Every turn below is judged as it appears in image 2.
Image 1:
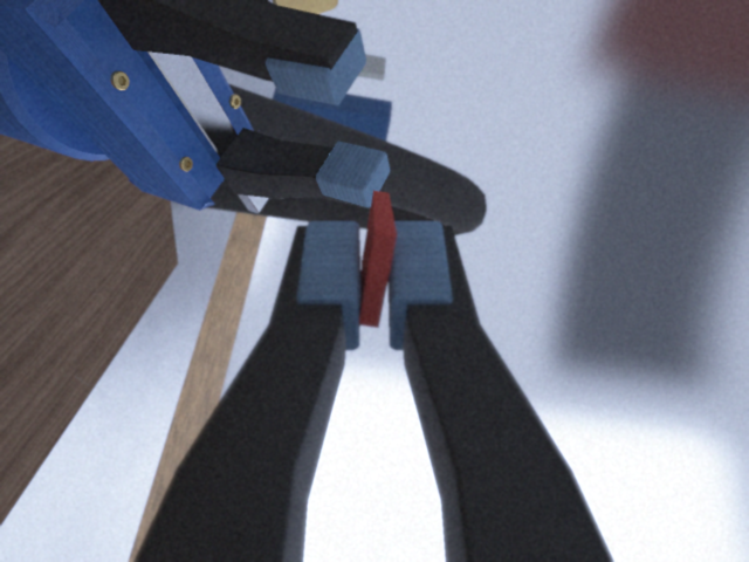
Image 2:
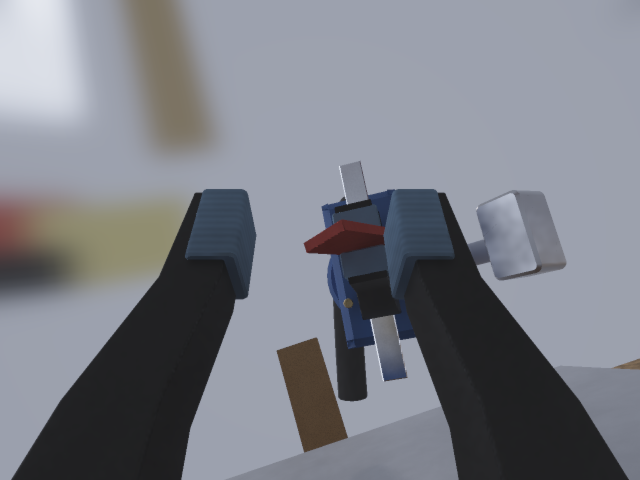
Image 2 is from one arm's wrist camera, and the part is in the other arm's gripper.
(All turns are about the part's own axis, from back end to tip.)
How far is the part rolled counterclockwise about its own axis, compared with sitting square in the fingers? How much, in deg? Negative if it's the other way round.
10
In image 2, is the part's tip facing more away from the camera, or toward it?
Toward
